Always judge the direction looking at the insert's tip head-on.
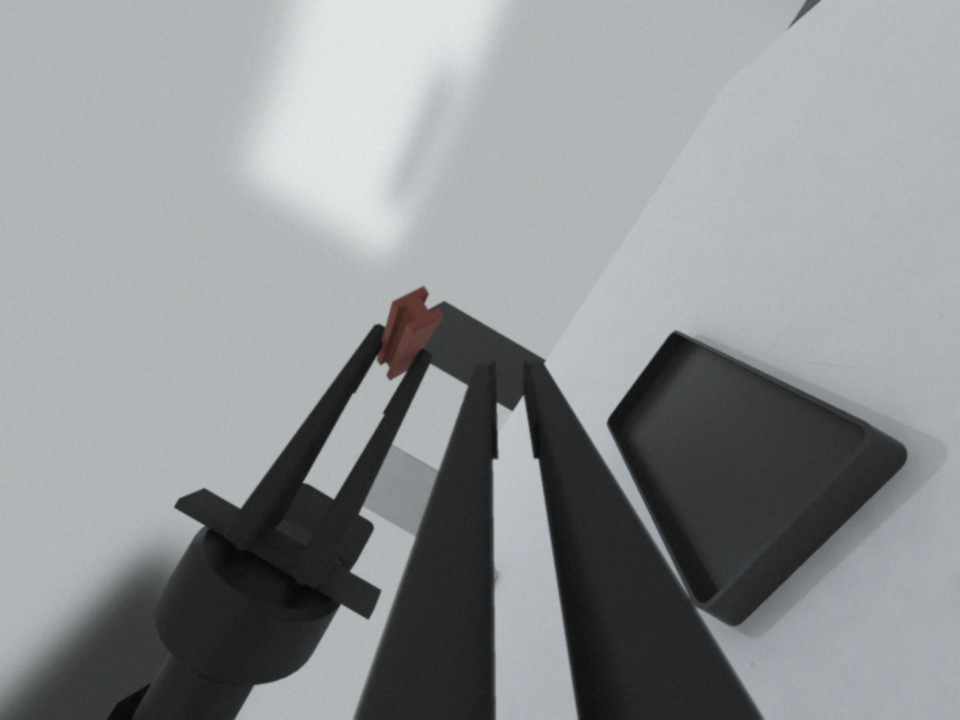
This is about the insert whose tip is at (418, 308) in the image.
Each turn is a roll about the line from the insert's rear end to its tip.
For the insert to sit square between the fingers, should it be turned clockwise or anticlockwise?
Anticlockwise
